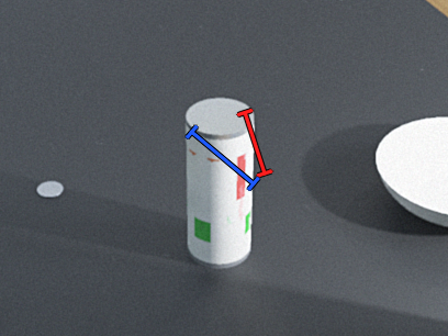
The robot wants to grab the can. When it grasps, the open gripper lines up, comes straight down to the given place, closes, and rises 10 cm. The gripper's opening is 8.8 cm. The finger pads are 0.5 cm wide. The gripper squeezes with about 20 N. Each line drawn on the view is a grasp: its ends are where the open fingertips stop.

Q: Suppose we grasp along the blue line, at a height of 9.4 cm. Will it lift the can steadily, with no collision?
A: Yes.
